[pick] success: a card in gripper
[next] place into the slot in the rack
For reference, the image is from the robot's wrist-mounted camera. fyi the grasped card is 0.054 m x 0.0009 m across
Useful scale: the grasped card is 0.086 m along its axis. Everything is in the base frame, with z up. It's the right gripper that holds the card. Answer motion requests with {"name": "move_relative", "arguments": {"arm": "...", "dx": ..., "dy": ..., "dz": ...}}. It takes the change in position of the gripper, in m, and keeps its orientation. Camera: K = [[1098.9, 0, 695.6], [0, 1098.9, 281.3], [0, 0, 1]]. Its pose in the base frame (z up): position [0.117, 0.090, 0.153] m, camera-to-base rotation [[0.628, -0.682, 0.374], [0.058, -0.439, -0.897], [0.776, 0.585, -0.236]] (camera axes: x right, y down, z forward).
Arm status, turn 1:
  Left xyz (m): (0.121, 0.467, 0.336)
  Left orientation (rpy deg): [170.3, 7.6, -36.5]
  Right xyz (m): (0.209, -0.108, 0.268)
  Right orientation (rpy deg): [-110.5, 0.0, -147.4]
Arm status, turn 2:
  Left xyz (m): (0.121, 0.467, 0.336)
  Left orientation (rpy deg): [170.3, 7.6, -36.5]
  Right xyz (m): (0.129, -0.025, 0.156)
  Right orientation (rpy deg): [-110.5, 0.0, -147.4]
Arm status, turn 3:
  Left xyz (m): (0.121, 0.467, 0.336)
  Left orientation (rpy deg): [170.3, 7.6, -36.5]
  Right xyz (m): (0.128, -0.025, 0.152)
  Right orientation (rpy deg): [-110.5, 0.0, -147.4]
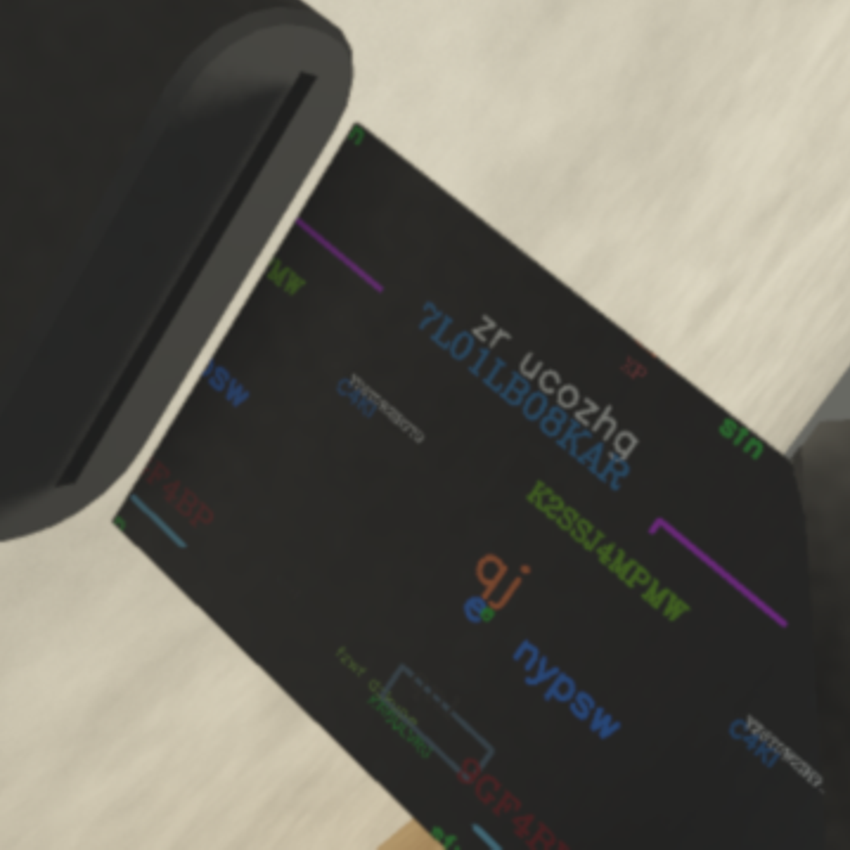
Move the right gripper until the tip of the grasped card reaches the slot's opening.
{"name": "move_relative", "arguments": {"arm": "right", "dx": 0.000, "dy": 0.000, "dz": -0.008}}
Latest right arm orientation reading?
[-110.5, 0.0, -147.4]
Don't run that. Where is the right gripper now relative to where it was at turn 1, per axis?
(-0.081, 0.083, -0.116)
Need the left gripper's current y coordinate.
0.467 m
